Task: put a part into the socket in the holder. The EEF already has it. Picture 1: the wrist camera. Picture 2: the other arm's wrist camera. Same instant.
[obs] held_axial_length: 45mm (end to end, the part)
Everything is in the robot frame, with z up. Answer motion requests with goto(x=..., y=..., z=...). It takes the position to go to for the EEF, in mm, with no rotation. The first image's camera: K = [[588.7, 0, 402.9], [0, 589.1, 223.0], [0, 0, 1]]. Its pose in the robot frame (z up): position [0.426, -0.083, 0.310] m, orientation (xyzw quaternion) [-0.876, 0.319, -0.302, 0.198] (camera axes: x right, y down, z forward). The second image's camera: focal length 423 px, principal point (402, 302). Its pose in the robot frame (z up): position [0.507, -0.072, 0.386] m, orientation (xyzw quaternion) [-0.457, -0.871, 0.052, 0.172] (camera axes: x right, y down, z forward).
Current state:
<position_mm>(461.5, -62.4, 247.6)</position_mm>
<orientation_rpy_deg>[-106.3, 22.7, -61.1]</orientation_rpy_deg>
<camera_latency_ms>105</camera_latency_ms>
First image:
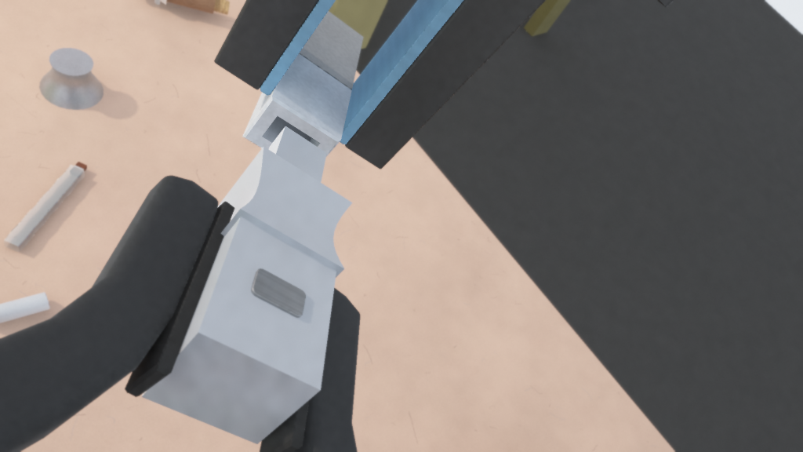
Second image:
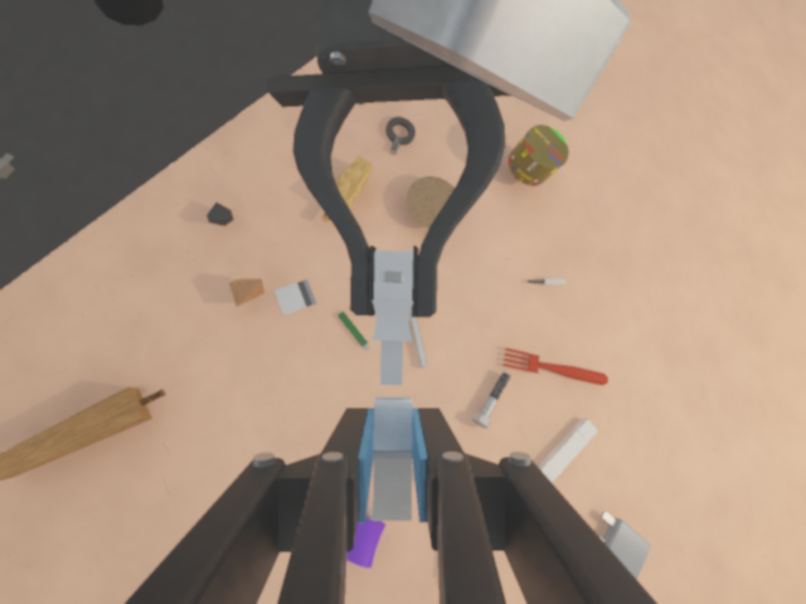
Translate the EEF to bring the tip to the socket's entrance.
goto(x=464.7, y=-58.5, z=243.8)
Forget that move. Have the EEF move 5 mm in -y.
goto(x=461.5, y=-67.4, z=247.6)
